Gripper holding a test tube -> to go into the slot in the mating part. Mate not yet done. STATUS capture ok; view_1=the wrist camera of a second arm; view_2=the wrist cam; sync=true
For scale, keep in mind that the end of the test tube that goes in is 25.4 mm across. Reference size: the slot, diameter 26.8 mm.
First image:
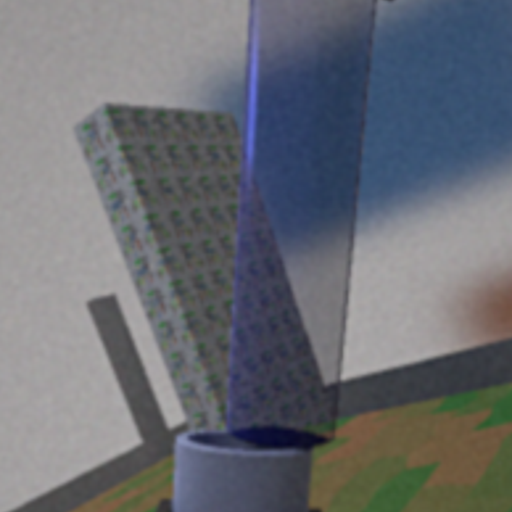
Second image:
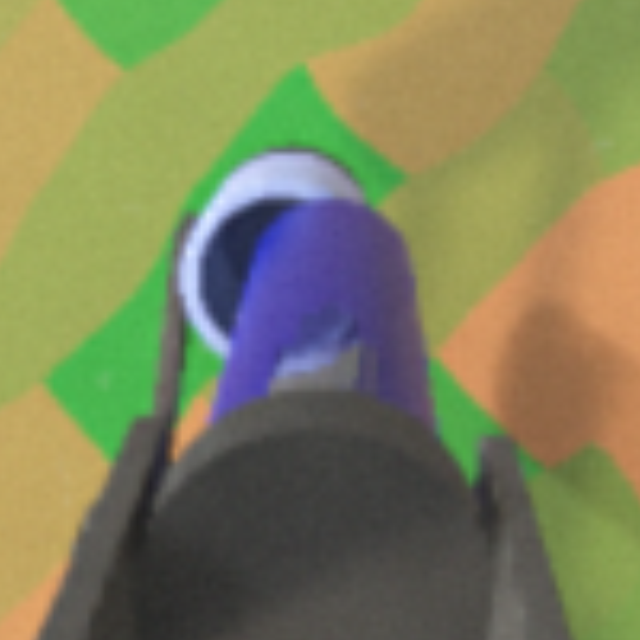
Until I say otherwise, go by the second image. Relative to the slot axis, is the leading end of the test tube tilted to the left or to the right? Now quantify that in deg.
Right, 1 deg
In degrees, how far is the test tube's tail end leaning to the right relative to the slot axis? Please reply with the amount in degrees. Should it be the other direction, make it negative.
-1
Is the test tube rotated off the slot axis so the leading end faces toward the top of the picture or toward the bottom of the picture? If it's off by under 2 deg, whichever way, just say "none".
Up
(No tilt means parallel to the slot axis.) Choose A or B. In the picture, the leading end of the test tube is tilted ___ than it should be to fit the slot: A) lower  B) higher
B
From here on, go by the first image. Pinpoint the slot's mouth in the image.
(245, 440)
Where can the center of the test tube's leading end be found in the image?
(280, 436)
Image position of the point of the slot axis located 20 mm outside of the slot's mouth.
(251, 353)
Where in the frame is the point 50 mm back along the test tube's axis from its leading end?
(297, 211)
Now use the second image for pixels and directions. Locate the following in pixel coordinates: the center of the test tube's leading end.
(333, 275)
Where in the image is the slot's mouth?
(281, 278)
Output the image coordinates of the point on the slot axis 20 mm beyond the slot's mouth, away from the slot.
(277, 300)
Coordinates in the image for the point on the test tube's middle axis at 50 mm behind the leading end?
(327, 365)
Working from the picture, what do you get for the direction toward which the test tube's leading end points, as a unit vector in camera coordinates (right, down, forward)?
[-0.05, -0.23, 0.97]
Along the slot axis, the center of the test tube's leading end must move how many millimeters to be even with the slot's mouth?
1.1 mm
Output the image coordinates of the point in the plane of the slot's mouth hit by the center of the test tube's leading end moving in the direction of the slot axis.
(333, 273)
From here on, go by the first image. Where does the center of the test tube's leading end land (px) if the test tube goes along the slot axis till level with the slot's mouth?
(279, 441)
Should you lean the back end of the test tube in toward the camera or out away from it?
away
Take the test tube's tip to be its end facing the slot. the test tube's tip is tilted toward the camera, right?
no
